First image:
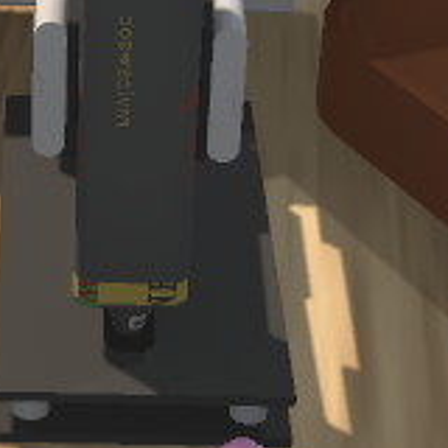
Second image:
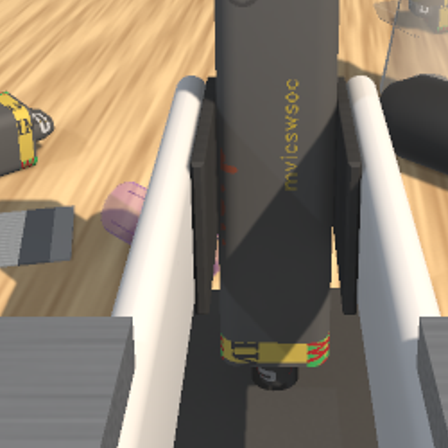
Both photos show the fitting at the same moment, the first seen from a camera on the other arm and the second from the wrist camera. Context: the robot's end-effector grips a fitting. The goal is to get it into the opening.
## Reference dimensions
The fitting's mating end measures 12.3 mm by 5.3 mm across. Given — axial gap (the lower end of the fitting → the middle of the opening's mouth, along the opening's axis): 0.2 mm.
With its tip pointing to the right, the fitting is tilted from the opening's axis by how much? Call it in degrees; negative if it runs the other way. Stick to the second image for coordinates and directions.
-0.3
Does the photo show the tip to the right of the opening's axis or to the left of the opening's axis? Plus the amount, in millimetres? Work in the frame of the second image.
0.0 mm
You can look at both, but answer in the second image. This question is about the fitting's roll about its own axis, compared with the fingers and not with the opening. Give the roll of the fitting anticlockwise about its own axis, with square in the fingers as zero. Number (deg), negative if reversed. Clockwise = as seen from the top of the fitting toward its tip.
0.0
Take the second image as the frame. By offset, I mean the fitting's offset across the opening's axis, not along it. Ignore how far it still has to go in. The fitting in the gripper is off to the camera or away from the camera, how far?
To the camera, 1.6 mm.
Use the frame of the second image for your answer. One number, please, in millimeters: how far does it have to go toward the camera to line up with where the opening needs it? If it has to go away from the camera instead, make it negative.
-1.6 mm
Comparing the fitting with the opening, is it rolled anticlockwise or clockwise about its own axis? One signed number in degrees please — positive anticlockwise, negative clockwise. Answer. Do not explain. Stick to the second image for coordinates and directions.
-1.3
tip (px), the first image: (128, 316)
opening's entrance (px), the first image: (128, 323)
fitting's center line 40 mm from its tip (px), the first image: (139, 53)
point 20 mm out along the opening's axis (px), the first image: (134, 197)
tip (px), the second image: (274, 363)
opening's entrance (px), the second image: (274, 356)
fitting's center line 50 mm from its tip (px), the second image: (276, 47)
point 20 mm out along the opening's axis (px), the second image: (274, 241)
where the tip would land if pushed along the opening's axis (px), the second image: (274, 364)
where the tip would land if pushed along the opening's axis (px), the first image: (128, 317)
